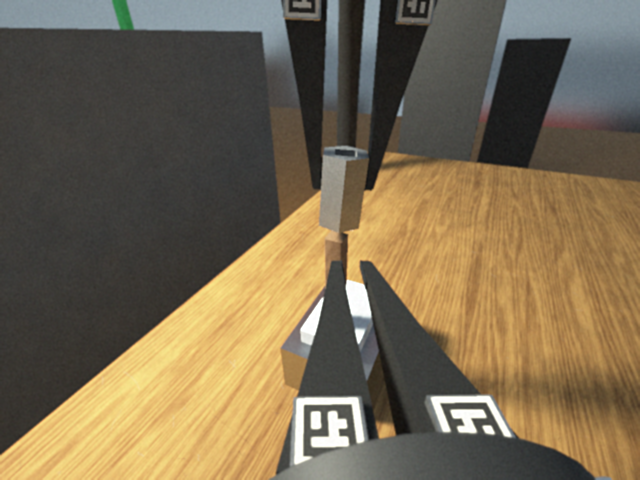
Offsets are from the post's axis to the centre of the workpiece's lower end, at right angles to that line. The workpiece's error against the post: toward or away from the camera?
Away

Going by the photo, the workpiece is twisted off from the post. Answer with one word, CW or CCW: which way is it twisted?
CCW

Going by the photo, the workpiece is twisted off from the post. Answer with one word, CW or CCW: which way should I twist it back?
CW

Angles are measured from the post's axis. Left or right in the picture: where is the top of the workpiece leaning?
Right

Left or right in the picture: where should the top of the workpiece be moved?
Left

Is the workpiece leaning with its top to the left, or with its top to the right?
Top to the right

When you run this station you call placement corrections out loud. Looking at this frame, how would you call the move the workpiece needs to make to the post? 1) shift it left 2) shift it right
1
